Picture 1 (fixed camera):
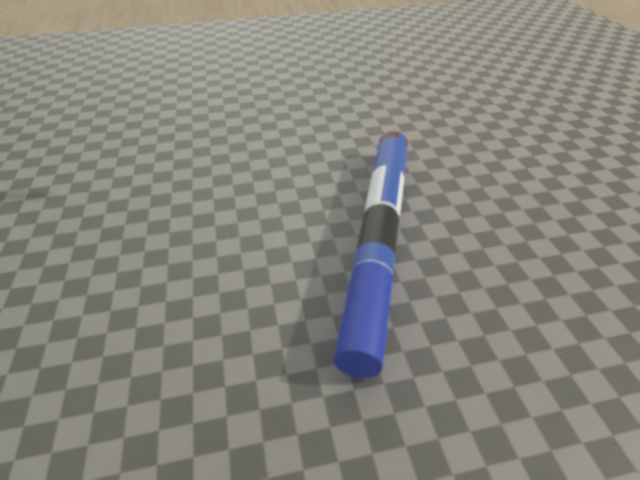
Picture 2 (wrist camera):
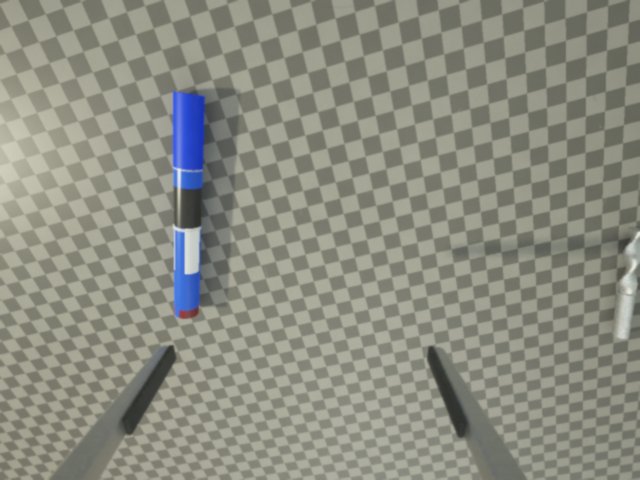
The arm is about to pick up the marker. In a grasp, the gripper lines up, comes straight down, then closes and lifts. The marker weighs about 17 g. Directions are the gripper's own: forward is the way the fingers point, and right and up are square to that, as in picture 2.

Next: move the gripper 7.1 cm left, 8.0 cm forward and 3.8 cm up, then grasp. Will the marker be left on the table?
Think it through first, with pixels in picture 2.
Open fingertips: (101, 210) and (276, 210)
Their height above the table: 1.3 cm
Way in: clear.
The fingers overlap it by 0.3 cm from their tips.
They meet a corner or a slope.
That's too steep for friction to hold.
Answer: Yes.
